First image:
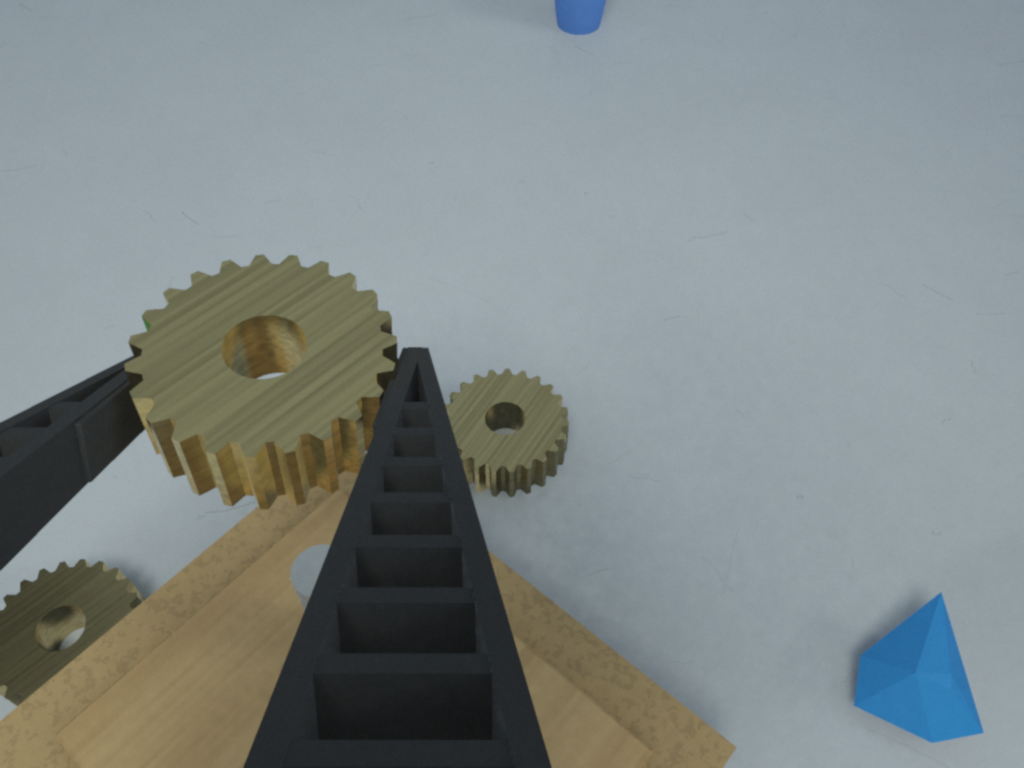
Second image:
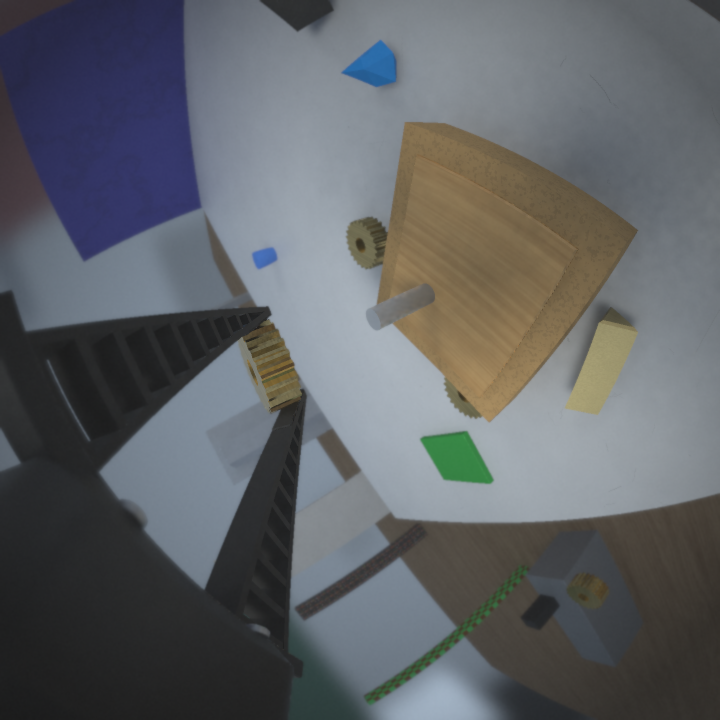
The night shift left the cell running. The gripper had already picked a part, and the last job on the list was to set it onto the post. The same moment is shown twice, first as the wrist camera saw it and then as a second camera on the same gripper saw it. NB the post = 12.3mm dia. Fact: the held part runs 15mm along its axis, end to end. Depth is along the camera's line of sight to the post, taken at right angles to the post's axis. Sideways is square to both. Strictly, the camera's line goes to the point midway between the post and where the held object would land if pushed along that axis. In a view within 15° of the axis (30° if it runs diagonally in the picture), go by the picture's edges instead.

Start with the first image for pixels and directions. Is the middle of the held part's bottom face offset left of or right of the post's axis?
right
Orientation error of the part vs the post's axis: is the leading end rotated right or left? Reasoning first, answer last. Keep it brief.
Leading end at (276,403)
10 mm back along its center line: (268,366)
If it were straight, that would be at (263,366)
The difference has a component of 4.8 px right
At about 6.3 px/mm, that's 4.8 / 6.3 = 0.8 mm
Its tail end leans asin(0.8 / 10) = 5° that way, so its leading end points left
So: left
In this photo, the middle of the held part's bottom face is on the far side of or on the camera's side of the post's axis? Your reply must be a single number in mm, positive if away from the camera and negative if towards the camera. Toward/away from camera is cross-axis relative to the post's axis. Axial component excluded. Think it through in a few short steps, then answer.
The first image: leading end at (276,403), post at (319,570)
The second image: leading end at (281,360), post at (373,319)
Let g be the gap along the axis, d the offset away from the first image's camera, and s the offset to the right in the first image
s ≈ 3.3 mm
In the first image it looks 29.4 mm out along the axis: 0.48 g + 0.88 d - 0.02 s = 29.4
In the second image it looks 47.2 mm out along the axis: 0.87 g + 0.48 d + 0.09 s = 47.2
Solving: g = 50.7 mm, d = 5.8 mm
So: 5.8
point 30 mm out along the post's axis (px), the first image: (291,497)
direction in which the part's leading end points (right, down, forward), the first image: [-0.09, 0.61, 0.79]
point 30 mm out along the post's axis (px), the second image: (323,344)
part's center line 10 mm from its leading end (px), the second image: (262,368)
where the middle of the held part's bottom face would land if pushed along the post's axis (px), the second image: (365,318)
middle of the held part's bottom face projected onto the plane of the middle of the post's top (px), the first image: (325,541)
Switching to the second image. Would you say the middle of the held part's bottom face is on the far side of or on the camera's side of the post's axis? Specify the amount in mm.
6.6 mm to the far side
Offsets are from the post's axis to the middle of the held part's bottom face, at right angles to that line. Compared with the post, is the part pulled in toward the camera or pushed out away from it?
Pushed out
